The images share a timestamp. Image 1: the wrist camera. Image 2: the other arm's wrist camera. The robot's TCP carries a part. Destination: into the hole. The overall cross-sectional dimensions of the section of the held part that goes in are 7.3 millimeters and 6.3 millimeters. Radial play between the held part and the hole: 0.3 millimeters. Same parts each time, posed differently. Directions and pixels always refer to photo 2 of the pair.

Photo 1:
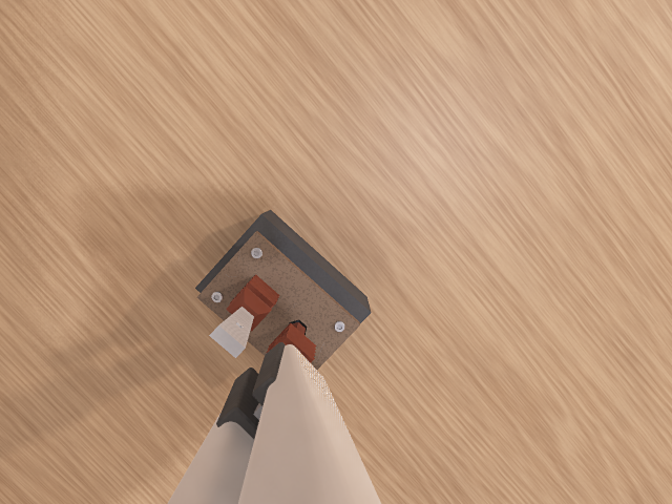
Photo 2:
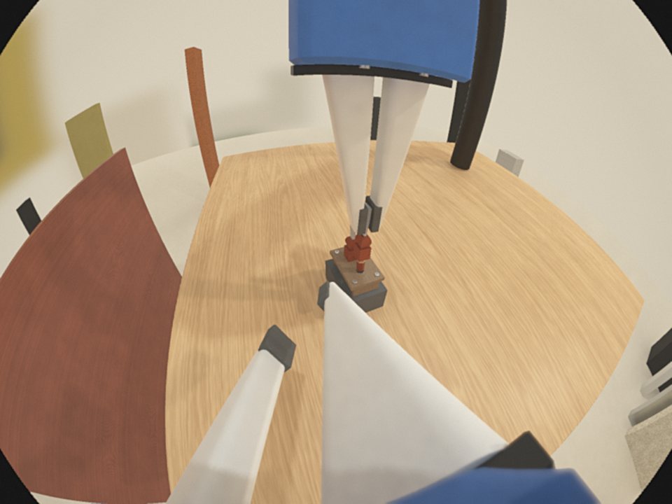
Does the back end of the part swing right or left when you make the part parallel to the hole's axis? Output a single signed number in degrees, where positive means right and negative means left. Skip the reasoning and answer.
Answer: 0

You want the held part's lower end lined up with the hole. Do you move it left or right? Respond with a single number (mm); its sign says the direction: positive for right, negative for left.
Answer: 0.0

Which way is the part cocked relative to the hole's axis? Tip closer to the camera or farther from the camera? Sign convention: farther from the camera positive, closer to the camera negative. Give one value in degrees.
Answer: 0
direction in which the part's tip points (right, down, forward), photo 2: [-0.01, 0.74, 0.67]

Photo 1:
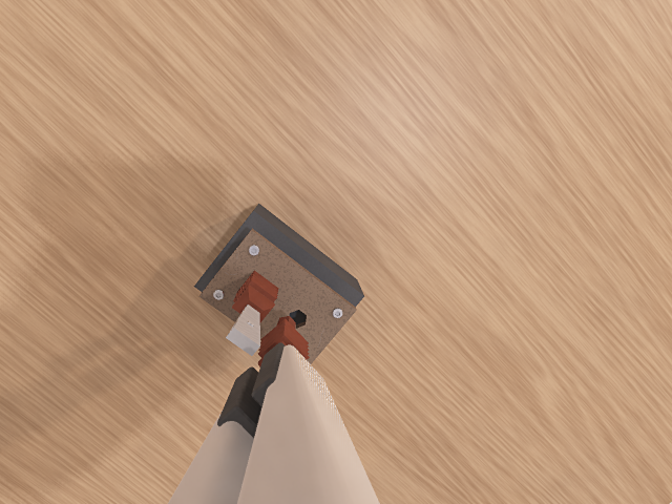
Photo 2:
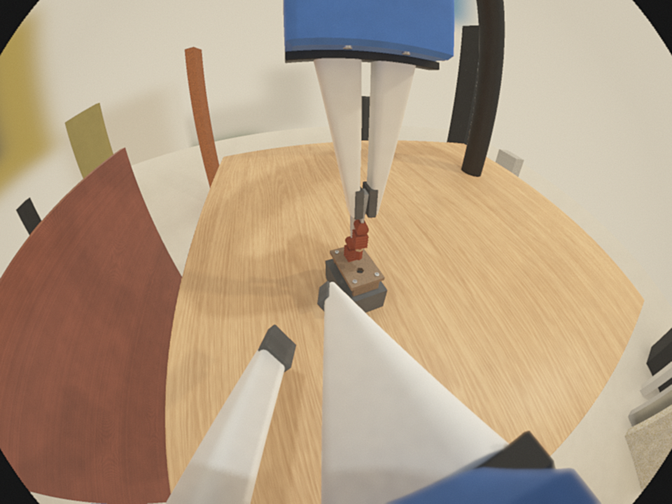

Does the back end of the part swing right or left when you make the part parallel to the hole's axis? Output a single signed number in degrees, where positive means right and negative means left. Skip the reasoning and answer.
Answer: 0

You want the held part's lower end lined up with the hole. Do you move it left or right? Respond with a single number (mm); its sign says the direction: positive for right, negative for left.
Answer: 2.9

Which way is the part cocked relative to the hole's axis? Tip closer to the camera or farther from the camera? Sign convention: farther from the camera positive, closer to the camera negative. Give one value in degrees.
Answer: 0
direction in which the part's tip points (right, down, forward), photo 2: [-0.01, 0.74, 0.67]

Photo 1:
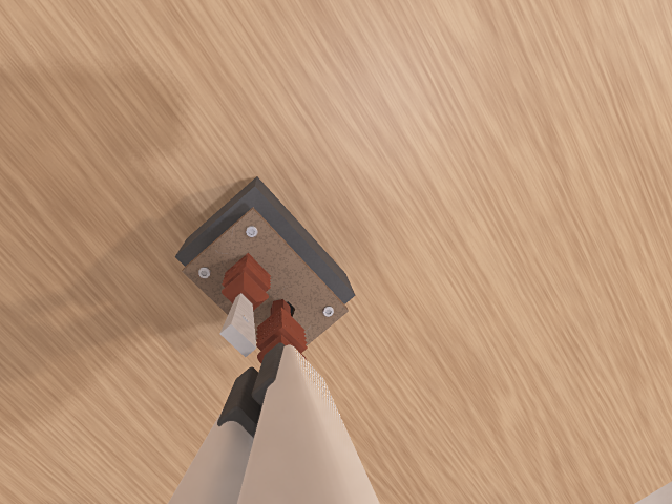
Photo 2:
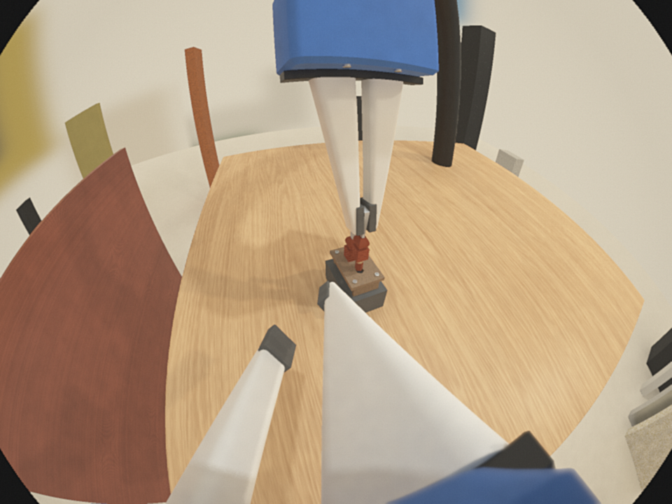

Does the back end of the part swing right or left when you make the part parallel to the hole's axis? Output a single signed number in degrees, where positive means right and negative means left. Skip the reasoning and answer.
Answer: 0

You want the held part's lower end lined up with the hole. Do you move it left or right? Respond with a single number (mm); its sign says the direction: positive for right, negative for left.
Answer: 1.3

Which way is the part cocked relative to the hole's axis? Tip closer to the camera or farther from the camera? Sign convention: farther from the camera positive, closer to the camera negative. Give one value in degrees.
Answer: 3
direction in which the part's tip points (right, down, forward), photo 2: [0.00, 0.70, 0.71]

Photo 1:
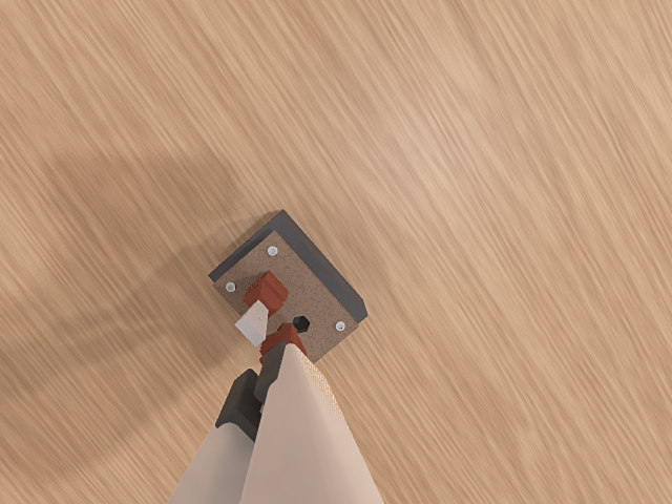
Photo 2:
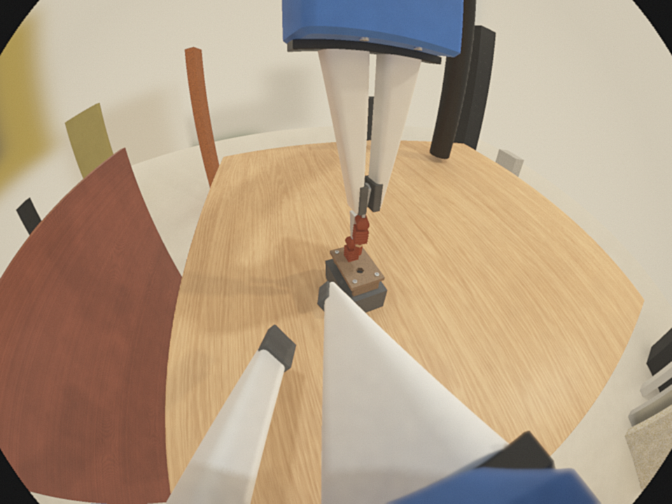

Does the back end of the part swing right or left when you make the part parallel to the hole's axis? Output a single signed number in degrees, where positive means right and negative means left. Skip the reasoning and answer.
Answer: -2

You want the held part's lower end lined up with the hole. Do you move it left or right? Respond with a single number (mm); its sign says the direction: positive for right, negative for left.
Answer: 3.7

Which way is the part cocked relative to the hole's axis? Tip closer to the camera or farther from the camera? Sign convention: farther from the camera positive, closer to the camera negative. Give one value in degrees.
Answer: 0
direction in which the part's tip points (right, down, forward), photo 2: [-0.05, 0.73, 0.68]
